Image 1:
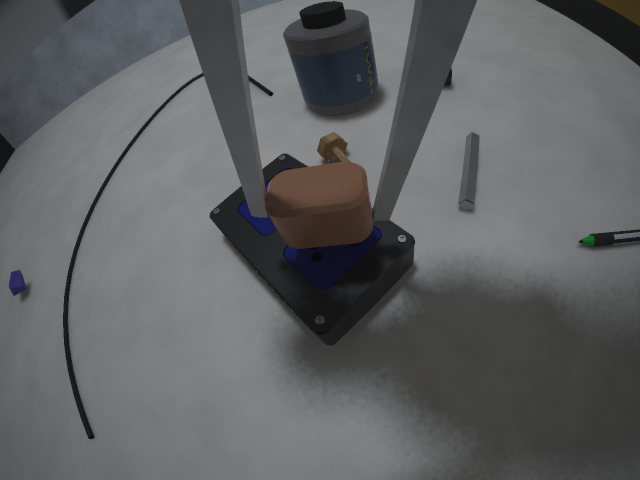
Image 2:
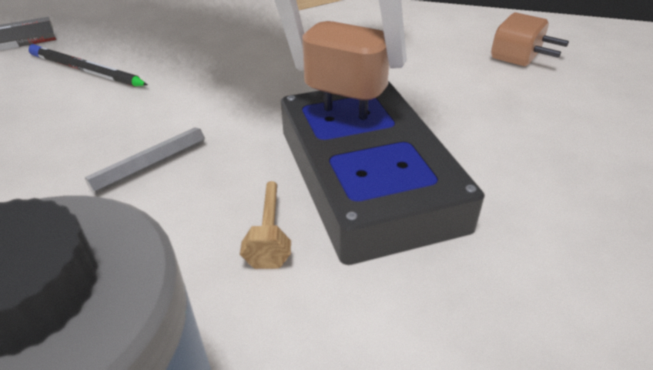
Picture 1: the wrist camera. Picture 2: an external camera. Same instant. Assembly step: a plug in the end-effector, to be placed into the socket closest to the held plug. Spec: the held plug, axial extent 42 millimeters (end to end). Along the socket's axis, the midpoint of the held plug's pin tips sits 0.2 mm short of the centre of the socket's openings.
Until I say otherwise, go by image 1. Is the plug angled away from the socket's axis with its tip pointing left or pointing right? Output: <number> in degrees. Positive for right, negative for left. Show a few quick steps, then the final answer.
Tip at [334, 244]
30 mm back along its center line: [320, 204]
If it were straight, that would be at [320, 205]
The difference has a component of 0.4 px right
At about 2.55 px/mm, that's 0.4 / 2.55 = 0.2 mm
Its top leans asin(0.2 / 30) = 0° that way
Final answer: 0
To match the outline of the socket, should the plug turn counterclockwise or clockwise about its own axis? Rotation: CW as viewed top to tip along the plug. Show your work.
Across its tip, its midline runs from [310, 246] to [359, 242]
Matched to the socket, that would run from [316, 261] to [351, 228]
So it's rolled about 44° clockwise
Final answer: Counterclockwise
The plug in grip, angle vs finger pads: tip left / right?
Right
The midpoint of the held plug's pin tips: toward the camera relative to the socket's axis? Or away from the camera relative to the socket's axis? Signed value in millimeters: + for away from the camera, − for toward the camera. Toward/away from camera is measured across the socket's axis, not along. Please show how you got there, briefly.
Image 1: tip at [334, 244], socket at [331, 243]
Image 2: tip at [345, 113], socket at [347, 115]
Let g be the gap along the axis, d the offset away from image 1's camera, and s the offset to the right in image 1
s ≈ 1.2 mm
In image 1 it looks -0.9 mm out along the axis: 0.55 g + 0.83 d - 0.01 s = -0.9
In image 2 it looks 0.9 mm out along the axis: 0.84 g - 0.54 d + 0.06 s = 0.9
Solving: g = 0.2 mm, d = -1.2 mm
Final answer: -1.2
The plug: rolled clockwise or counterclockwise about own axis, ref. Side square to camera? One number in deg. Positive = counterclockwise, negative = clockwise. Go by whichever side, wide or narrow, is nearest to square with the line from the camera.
-16
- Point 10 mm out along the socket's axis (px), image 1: [327, 232]
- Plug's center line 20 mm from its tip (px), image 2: [345, 77]
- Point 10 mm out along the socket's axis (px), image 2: [348, 98]
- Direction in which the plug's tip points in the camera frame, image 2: [0.01, 0.76, 0.65]
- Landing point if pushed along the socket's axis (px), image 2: [345, 114]
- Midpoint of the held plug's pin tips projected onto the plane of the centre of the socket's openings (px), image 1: [334, 244]
